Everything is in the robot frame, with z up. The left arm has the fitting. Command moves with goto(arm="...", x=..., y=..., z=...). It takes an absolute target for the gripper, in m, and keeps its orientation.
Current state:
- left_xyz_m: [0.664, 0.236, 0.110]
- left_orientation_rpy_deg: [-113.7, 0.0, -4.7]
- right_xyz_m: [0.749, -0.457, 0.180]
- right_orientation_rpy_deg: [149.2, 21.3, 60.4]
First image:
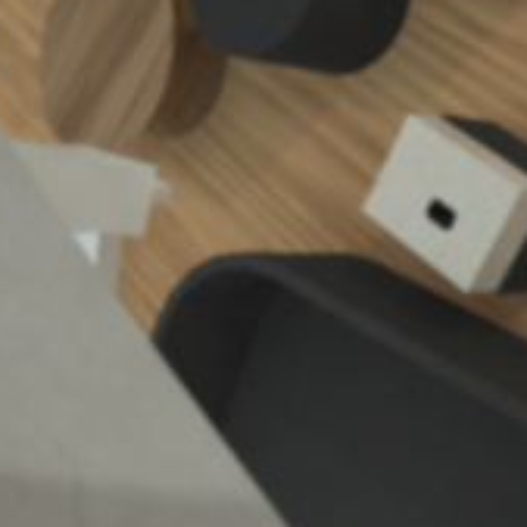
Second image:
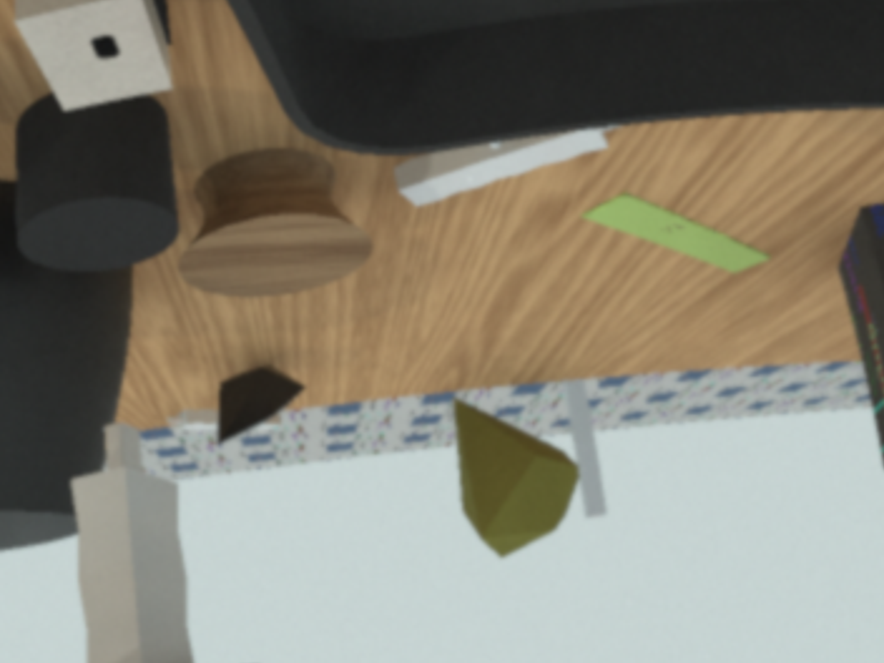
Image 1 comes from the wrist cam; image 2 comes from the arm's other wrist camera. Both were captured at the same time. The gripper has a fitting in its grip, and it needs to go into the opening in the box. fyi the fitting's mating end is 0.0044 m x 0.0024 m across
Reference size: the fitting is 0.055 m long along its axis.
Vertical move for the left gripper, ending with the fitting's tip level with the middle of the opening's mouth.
goto(arm="left", x=0.664, y=0.236, z=0.057)
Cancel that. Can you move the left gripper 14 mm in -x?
goto(arm="left", x=0.650, y=0.236, z=0.110)
